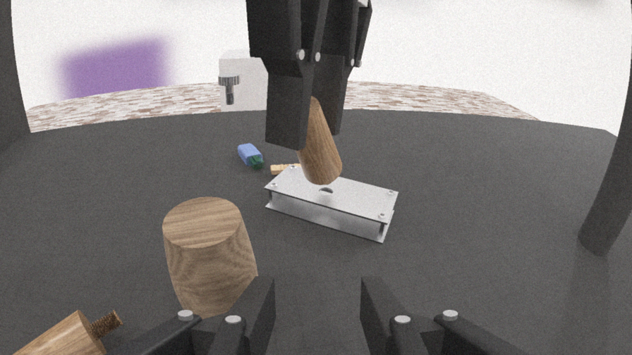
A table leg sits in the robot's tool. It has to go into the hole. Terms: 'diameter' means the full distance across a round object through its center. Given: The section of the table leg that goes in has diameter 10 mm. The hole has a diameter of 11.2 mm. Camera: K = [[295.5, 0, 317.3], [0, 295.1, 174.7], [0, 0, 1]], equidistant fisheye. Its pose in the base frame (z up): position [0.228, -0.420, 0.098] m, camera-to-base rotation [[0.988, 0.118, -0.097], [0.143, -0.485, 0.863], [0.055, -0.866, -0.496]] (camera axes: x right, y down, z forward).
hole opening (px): (325, 191)
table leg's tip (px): (326, 179)
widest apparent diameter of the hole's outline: 14 px
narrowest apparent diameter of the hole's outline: 8 px
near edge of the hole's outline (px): (325, 195)
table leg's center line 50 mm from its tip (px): (313, 142)
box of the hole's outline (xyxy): [318, 187, 333, 195]
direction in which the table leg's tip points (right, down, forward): [0.19, 0.48, 0.86]
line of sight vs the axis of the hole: 57°
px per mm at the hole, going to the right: 1.3
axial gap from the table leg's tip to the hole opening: 0.0091 m
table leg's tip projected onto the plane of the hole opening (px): (326, 189)

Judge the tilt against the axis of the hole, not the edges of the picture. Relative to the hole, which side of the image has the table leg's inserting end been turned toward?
Right

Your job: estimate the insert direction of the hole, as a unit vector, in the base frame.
[0.00, 0.00, -1.00]

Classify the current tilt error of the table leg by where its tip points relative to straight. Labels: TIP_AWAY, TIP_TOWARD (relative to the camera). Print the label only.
TIP_AWAY

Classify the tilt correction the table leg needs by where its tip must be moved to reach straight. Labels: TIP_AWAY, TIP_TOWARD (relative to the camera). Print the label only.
TIP_TOWARD

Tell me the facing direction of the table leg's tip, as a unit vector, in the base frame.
[0.17, 0.53, -0.83]
